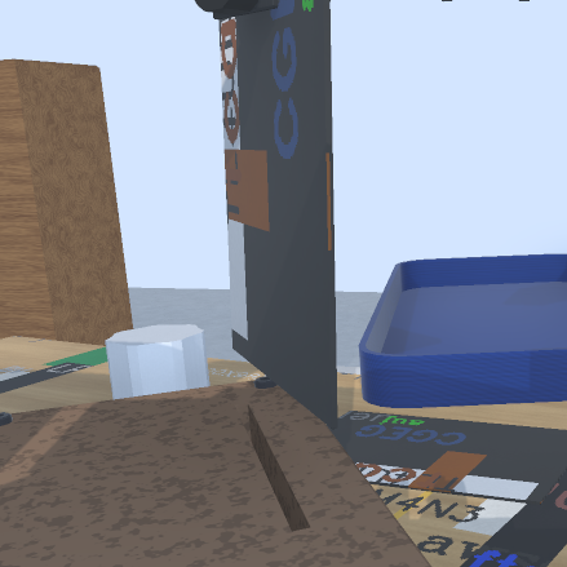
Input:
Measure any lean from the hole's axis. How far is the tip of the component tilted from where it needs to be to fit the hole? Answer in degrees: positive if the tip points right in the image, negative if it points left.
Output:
-3°

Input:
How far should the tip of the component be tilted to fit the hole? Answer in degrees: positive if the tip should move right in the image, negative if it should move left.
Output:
+3°

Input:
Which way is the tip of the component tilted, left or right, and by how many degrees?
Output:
Left, 3 degrees

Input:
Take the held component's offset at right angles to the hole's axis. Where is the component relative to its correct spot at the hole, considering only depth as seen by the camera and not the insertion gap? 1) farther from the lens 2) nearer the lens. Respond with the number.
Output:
1

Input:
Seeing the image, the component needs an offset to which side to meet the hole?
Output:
The left

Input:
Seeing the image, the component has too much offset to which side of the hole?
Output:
The right
